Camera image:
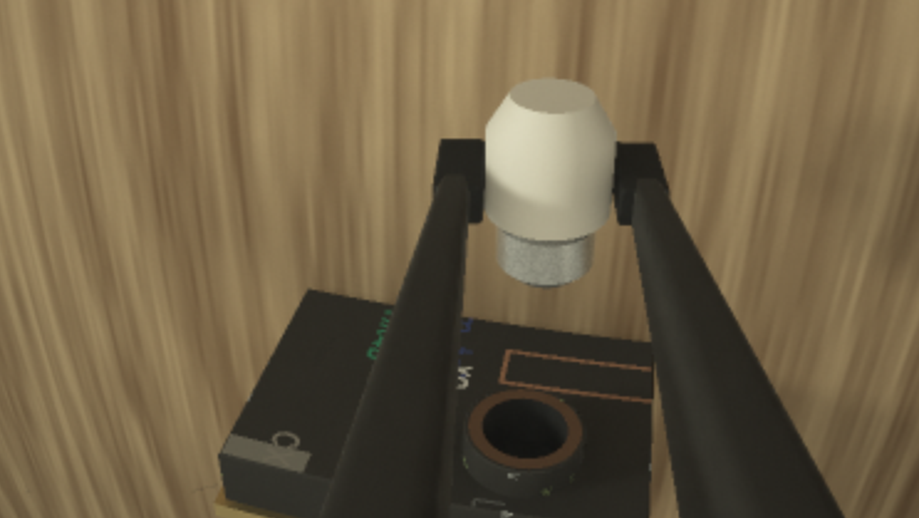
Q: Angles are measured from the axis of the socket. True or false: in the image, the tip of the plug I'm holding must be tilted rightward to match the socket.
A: False
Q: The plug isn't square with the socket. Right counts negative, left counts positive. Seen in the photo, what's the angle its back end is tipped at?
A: 3°
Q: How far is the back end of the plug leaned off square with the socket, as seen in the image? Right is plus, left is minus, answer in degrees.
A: -3°
